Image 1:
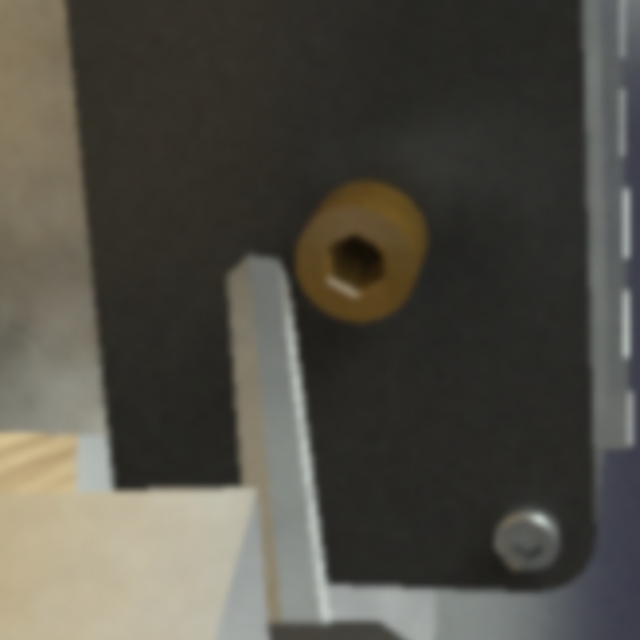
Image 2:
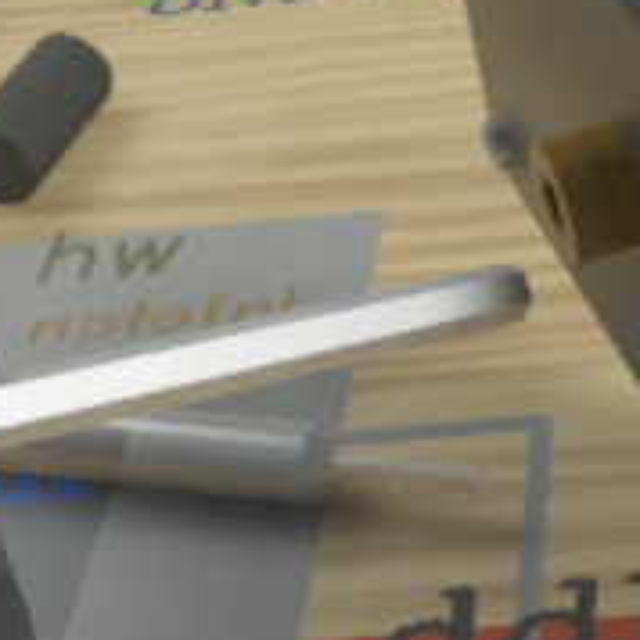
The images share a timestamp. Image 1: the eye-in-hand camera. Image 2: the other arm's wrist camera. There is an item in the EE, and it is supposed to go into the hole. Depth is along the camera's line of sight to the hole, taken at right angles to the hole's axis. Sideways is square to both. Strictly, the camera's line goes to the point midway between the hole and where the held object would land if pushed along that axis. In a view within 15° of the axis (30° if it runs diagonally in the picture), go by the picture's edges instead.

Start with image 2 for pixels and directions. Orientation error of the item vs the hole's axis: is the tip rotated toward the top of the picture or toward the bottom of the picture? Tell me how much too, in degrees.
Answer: Down, 5 degrees
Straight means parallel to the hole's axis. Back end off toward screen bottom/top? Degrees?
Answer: Toward screen top, 5°
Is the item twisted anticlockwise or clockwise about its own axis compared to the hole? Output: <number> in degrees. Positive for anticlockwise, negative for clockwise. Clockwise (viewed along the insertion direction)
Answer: +13
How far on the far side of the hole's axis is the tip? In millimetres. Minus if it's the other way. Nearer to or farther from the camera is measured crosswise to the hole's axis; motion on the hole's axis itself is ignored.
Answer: +4
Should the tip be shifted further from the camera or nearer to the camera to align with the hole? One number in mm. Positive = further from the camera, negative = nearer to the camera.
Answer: -4
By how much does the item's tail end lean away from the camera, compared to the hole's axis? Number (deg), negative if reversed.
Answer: -21
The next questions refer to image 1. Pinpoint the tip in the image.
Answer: (257, 276)
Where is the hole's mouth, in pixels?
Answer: (355, 264)
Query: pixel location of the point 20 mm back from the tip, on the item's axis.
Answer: (276, 469)
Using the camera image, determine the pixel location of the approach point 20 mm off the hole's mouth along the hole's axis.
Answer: (295, 391)
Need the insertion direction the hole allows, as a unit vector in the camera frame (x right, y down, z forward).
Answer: [0.12, -0.22, 0.97]
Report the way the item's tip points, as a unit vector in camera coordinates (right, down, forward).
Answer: [-0.18, -0.43, 0.88]
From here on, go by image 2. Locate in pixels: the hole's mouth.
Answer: (553, 206)
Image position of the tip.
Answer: (518, 291)
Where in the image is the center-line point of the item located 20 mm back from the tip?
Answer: (265, 350)
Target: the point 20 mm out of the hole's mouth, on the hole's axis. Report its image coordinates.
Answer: (280, 294)
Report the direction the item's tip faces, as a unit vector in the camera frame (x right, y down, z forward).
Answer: [0.79, -0.23, 0.57]
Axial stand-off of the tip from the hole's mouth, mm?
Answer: 4 mm
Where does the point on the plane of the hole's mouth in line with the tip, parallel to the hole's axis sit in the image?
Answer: (565, 275)
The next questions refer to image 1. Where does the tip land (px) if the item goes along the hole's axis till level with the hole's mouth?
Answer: (269, 257)
